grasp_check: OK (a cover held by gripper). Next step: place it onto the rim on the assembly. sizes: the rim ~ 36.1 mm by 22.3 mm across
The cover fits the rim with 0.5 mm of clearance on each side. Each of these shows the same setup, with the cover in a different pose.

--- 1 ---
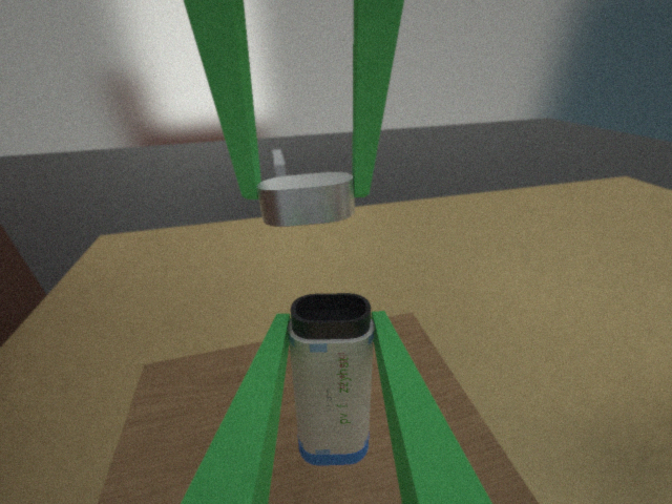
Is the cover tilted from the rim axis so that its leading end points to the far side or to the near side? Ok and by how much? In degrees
0°

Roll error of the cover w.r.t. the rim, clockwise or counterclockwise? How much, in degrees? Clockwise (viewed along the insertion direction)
0°

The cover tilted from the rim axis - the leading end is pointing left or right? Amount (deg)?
4° right

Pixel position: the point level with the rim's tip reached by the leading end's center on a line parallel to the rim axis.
(313, 291)

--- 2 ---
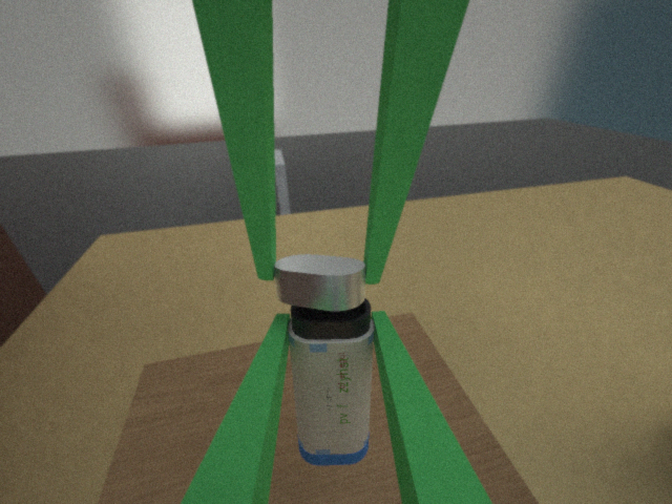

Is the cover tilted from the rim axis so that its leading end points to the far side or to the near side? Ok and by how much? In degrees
10° to the near side

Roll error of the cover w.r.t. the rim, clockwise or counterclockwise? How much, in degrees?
23° clockwise

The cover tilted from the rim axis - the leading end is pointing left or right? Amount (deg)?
0°

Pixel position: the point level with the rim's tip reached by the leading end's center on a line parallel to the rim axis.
(320, 306)

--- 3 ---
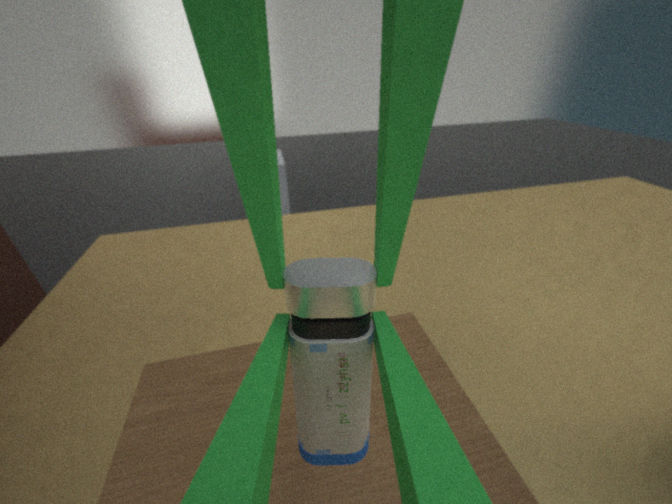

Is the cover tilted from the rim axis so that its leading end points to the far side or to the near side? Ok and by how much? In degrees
0°

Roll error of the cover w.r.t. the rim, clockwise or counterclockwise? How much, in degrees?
0°

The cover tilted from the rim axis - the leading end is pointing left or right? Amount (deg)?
0°

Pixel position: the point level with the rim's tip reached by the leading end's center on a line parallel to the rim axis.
(330, 306)
